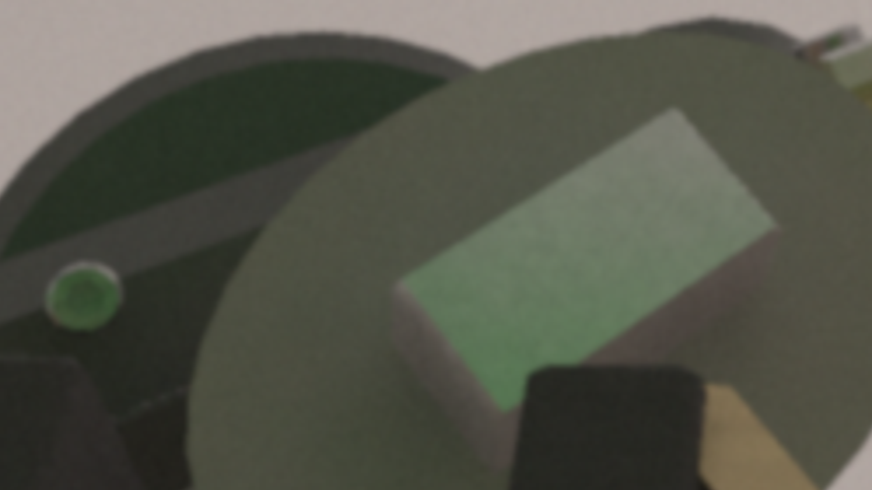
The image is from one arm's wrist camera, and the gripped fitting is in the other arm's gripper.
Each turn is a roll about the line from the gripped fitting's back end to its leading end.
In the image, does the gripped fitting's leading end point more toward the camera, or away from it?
toward
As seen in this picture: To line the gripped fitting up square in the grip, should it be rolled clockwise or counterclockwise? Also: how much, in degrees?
clockwise, 12°
